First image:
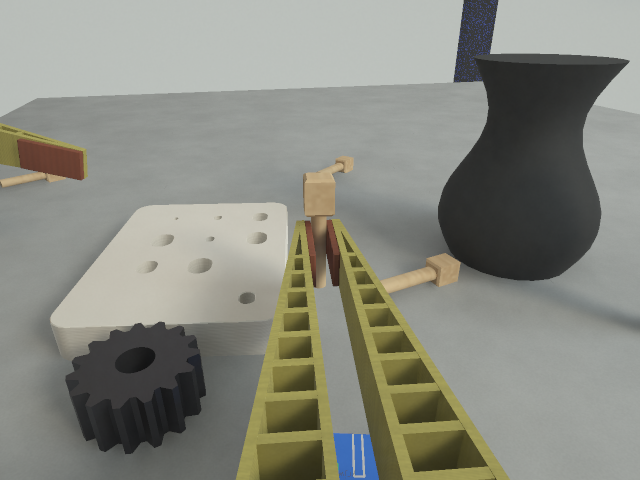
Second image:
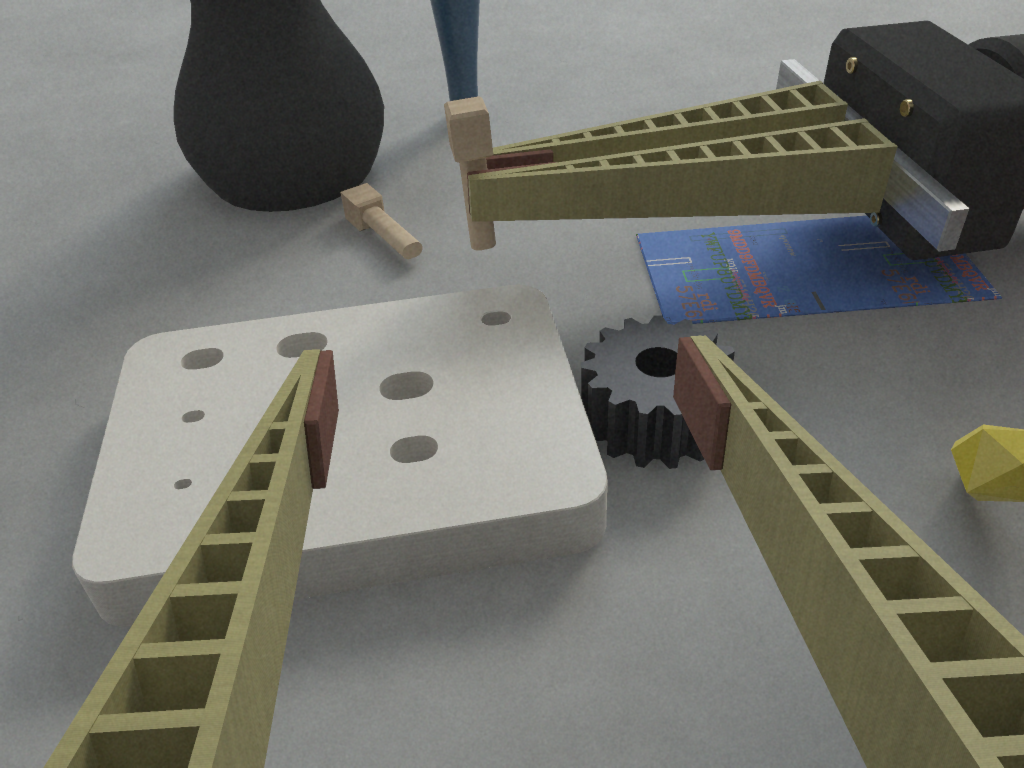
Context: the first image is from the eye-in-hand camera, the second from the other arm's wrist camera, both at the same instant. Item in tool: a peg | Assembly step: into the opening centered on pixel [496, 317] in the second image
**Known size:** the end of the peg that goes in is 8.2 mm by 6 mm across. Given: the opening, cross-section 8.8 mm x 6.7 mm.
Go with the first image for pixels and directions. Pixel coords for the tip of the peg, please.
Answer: [318, 283]
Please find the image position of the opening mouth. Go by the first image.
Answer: [247, 297]
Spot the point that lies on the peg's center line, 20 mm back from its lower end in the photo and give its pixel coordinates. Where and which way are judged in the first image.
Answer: [318, 240]
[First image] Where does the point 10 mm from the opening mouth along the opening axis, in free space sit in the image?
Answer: [245, 277]
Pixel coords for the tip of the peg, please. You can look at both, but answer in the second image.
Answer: [483, 244]
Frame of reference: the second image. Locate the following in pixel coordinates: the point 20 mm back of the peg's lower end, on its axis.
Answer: [476, 189]
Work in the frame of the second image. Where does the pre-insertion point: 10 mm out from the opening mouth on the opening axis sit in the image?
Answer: [494, 290]
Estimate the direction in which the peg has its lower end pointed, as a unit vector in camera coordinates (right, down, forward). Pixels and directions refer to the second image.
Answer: [0.09, 0.75, 0.65]
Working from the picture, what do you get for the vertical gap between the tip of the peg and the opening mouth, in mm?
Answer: 6.6
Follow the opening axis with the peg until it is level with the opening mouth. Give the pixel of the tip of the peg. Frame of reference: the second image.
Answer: [484, 262]
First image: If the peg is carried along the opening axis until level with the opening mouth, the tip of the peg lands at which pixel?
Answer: [318, 296]
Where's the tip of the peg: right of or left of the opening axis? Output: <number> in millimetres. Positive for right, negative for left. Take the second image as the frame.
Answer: -2.1
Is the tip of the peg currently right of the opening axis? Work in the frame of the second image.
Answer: No
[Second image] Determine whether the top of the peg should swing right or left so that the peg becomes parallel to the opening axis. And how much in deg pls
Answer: 2.3° right
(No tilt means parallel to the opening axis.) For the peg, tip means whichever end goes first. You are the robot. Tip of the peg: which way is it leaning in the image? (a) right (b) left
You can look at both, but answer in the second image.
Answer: a
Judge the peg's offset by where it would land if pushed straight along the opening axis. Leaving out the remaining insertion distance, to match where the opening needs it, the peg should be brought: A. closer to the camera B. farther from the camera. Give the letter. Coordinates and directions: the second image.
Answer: A
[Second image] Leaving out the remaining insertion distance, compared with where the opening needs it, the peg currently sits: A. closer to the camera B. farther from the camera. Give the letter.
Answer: B
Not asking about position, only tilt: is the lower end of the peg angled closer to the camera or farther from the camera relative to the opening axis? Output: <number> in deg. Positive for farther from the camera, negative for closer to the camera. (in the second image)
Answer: 0.1
